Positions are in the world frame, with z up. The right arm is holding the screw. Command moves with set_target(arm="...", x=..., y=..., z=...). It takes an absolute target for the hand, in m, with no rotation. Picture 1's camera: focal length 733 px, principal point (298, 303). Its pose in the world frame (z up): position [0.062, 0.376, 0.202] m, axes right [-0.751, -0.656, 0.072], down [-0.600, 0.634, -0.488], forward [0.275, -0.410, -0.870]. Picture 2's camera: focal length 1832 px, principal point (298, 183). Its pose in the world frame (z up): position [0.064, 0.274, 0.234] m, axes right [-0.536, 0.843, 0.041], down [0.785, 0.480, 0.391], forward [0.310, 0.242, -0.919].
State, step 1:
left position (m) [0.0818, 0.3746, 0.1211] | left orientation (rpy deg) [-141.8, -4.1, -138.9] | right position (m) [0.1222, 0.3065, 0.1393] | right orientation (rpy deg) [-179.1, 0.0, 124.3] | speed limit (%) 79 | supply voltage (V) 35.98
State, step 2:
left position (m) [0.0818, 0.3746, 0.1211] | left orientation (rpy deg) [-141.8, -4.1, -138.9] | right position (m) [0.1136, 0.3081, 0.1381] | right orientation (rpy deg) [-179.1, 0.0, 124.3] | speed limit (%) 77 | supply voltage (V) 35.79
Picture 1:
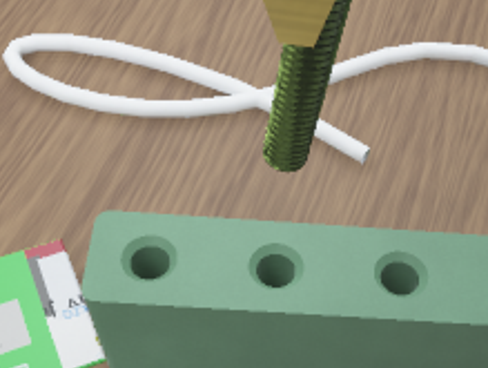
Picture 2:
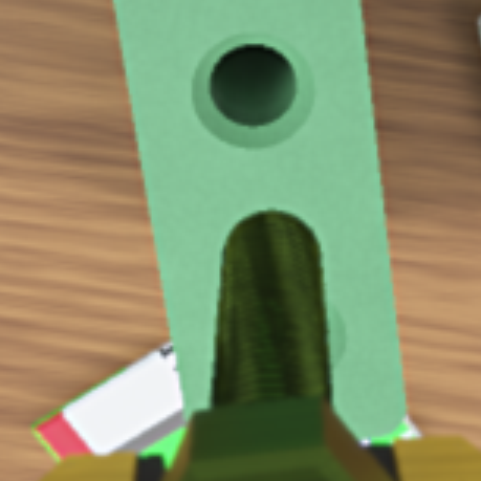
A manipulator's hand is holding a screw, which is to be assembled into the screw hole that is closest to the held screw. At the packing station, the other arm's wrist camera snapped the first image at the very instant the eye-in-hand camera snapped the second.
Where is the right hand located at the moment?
[0.1136, 0.3081, 0.1381]

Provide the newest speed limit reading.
77%
